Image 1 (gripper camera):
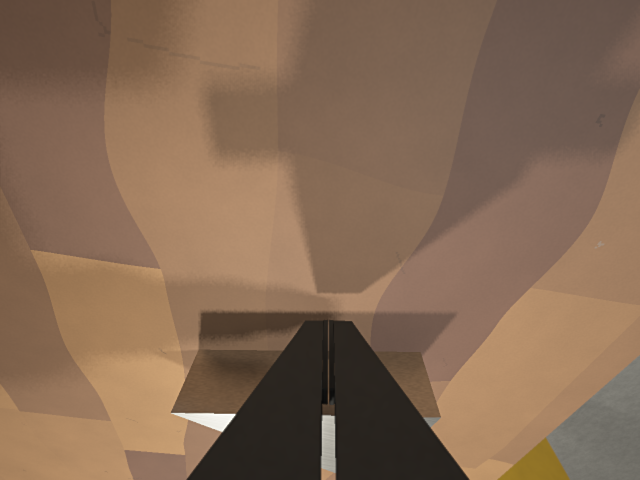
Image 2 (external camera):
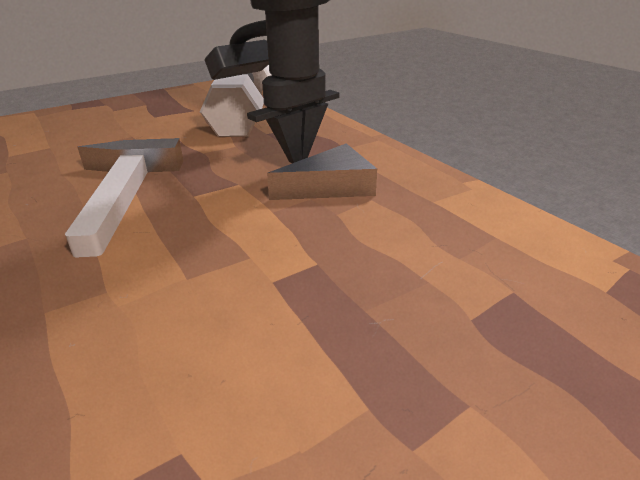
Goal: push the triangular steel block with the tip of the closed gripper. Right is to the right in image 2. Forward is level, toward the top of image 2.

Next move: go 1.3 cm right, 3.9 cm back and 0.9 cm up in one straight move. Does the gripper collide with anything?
Yes
